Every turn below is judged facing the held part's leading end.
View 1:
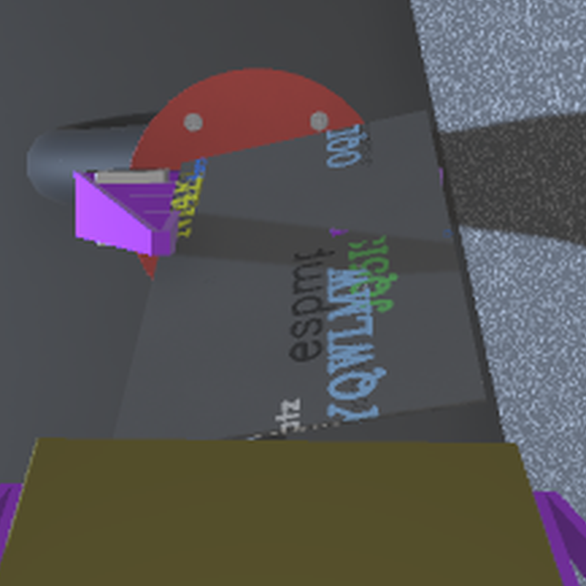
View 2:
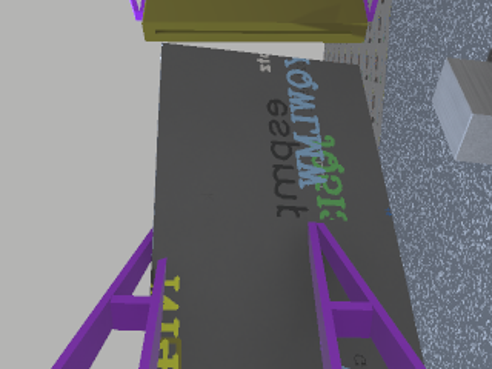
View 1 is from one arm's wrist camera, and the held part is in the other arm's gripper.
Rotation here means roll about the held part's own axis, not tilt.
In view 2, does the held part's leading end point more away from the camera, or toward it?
away
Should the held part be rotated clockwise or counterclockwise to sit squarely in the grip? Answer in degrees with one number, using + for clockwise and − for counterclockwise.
+15
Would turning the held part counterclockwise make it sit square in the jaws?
no
